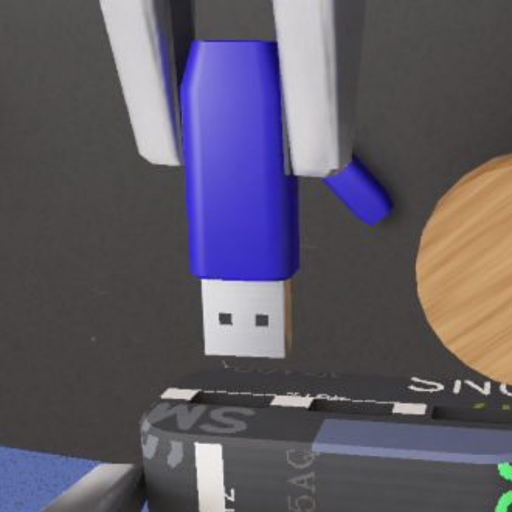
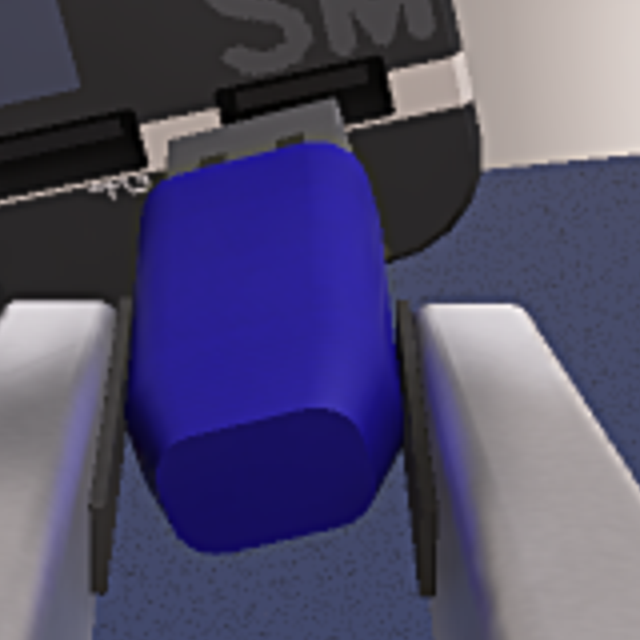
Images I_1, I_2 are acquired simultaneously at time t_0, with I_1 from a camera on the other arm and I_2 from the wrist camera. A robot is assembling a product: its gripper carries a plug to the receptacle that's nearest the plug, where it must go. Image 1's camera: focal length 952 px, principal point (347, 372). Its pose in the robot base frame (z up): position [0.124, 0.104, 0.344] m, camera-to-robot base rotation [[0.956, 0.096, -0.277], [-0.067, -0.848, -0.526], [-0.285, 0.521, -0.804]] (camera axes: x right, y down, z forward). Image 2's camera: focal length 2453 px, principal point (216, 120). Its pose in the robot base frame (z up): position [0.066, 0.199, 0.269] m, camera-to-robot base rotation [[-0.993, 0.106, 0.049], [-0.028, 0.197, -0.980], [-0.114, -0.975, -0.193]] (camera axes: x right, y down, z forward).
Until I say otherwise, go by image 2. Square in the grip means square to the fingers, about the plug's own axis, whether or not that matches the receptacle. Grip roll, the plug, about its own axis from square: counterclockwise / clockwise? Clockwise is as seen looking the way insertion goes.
counterclockwise
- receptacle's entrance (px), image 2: (304, 103)
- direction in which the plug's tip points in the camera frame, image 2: [0.01, -0.40, 0.92]
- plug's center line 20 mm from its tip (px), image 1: (243, 216)
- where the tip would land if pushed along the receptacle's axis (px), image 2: (258, 101)
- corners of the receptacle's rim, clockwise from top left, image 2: (212, 90), (382, 53), (396, 115), (228, 152)
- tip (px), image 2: (259, 146)
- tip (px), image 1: (248, 352)
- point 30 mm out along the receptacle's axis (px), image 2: (319, 294)
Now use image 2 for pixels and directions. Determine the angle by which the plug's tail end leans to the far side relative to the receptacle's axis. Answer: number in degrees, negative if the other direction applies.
+1
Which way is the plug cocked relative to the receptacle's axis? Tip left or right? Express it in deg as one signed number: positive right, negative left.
0
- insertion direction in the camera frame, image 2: [0.00, -0.39, 0.92]
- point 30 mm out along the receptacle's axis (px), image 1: (221, 200)
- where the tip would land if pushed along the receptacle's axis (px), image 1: (251, 402)
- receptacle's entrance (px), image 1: (232, 399)
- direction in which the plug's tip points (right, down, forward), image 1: [0.00, 0.94, 0.34]
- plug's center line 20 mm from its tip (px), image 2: (262, 280)
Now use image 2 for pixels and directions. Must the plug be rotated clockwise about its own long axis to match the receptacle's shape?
yes
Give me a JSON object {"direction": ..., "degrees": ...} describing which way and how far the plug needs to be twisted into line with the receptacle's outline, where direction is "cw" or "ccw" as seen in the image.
{"direction": "cw", "degrees": 3}
